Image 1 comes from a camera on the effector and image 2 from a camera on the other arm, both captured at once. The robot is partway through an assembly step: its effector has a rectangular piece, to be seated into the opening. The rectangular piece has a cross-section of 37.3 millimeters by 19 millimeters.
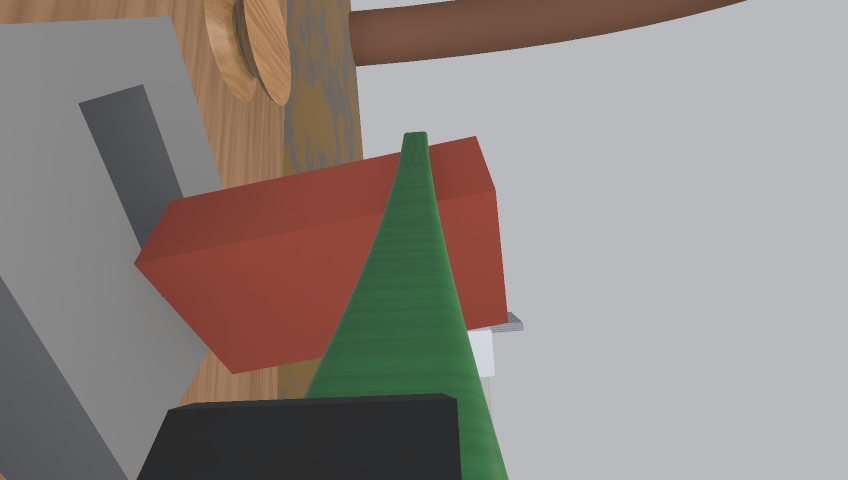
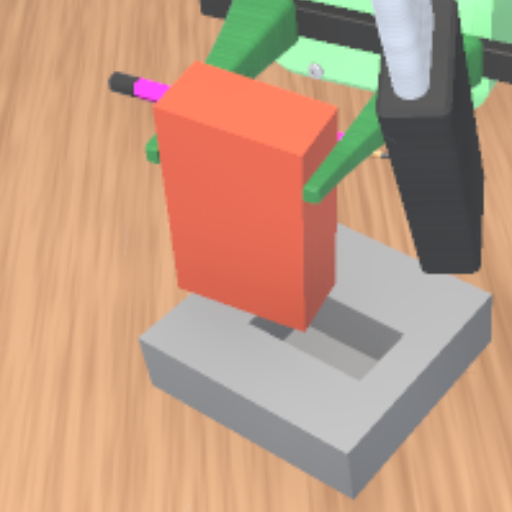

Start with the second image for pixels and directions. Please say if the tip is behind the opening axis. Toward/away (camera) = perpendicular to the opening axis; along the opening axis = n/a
yes
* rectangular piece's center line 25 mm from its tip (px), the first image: [311, 270]
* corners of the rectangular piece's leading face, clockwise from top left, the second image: [214, 241], [335, 283], [304, 332], [178, 287]

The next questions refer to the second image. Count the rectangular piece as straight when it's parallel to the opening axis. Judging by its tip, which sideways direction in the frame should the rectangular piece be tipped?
Right

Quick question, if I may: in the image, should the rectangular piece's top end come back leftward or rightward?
It should come back 5° leftward.
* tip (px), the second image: [258, 285]
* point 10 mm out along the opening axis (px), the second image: [322, 303]

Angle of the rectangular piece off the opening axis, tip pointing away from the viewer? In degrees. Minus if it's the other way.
6

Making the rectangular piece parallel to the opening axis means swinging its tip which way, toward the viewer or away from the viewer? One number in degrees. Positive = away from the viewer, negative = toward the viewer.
-6
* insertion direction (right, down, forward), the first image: [-1.00, 0.08, 0.00]
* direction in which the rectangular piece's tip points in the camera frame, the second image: [-0.15, 0.69, 0.71]
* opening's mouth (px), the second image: [326, 328]

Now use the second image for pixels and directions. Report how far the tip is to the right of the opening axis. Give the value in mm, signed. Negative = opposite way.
-15.9
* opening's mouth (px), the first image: [152, 191]
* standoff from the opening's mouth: 2.8 mm
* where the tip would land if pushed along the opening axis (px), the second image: [259, 292]
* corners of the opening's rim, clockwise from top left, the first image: [78, 103], [142, 84], [202, 249], [162, 297]

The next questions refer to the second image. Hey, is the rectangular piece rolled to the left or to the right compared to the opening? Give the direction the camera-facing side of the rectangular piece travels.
right

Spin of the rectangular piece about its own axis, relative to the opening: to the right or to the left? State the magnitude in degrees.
right, 13°
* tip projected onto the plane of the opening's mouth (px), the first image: [190, 293]
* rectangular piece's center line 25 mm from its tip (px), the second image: [254, 223]
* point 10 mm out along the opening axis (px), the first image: [203, 187]
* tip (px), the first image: [203, 292]

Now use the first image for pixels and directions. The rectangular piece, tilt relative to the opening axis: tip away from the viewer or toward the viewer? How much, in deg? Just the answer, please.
away, 3°

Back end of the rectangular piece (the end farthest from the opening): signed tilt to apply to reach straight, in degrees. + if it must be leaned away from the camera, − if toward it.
3°
